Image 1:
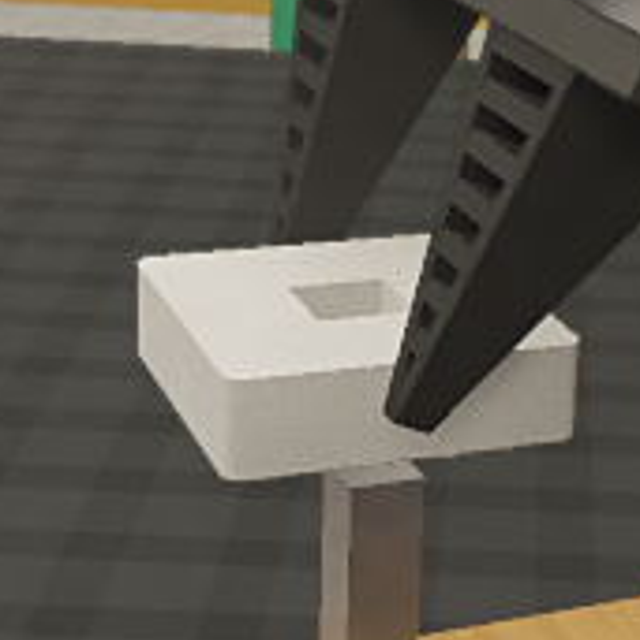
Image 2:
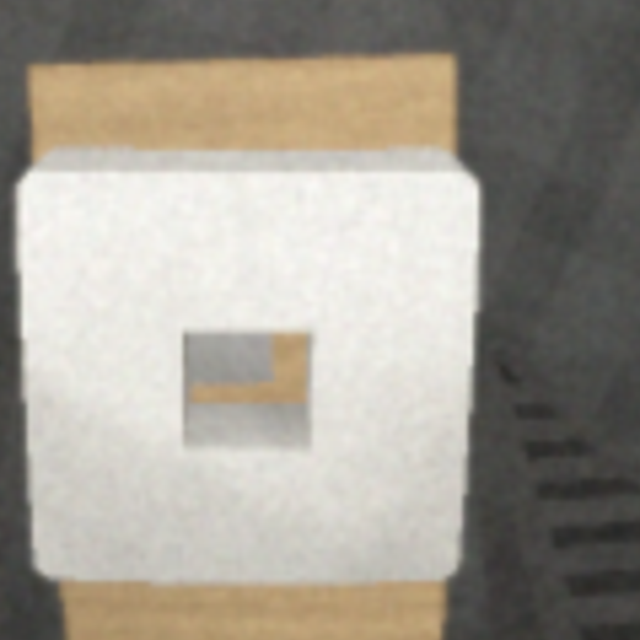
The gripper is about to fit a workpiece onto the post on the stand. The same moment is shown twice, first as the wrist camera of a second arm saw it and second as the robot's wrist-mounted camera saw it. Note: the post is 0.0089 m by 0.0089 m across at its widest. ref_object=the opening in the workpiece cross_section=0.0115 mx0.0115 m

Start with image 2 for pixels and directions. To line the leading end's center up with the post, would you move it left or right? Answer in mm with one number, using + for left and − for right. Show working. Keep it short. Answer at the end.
Leading end at (247, 348), post at (230, 344)
Gap along the axis ≈ 8.8 mm
Pushed straight on, it lands at (248, 321)
Its miss has a component of 17.4 px right
Scale that way ≈ 9.53 px/mm
Offset = 17.4 / 9.53 = 1.8 mm
=> +1.8
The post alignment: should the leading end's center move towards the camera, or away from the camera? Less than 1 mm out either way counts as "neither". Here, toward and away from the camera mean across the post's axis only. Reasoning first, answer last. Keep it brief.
Image 2: leading end at (247, 348), post at (230, 344)
Image 1: leading end at (348, 393), post at (373, 467)
Let g be the gap along the axis, d the offset away from image 2's camera, and s the offset to the right in image 2
s ≈ 1.8 mm
In image 2 it looks 0.3 mm out along the axis: 0.33 g + 0.94 d - 0.02 s = 0.3
In image 1 it looks 8.4 mm out along the axis: 0.91 g + 0.13 d + 0.39 s = 8.4
Solving: g = 8.9 mm, d = -2.8 mm
=> Away
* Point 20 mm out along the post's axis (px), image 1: (378, 305)
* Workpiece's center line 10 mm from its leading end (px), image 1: (350, 312)
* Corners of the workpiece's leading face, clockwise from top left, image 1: (135, 350), (449, 318), (578, 440), (225, 485)
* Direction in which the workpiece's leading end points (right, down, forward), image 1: [-0.06, 0.95, 0.30]
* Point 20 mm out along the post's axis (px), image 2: (226, 416)
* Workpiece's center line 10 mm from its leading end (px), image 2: (247, 385)
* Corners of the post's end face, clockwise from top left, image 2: (186, 305), (271, 303), (273, 382), (188, 384)
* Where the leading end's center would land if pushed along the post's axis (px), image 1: (346, 463)
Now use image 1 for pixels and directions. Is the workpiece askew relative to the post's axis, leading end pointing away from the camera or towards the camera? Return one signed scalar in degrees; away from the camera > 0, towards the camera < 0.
0
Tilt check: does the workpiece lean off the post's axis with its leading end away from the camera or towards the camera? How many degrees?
0°
